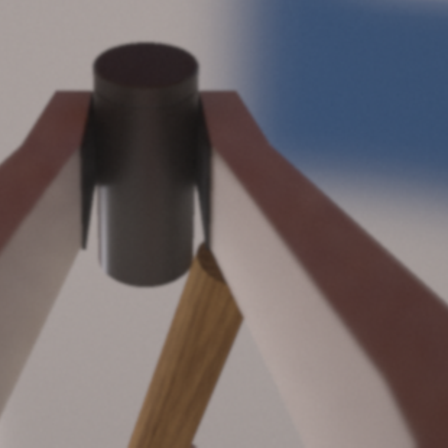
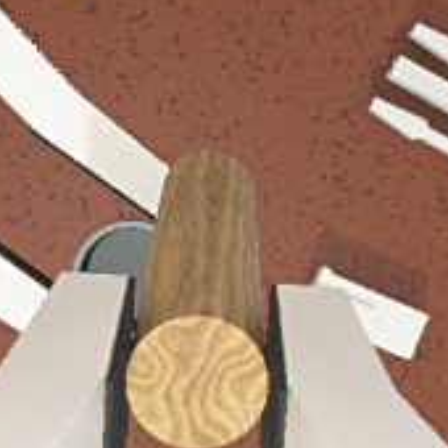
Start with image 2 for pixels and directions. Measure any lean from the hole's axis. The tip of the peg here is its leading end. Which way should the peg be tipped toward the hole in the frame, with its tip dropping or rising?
dropping
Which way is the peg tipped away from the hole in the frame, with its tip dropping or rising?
rising
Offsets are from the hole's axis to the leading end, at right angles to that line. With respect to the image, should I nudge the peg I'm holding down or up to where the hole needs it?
down
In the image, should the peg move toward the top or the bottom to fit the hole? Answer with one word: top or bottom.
bottom
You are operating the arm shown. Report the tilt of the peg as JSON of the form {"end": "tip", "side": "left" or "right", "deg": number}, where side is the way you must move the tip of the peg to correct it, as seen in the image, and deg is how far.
{"end": "tip", "side": "left", "deg": 3}
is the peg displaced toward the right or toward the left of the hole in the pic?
toward the right
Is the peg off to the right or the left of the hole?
It's off to the right.
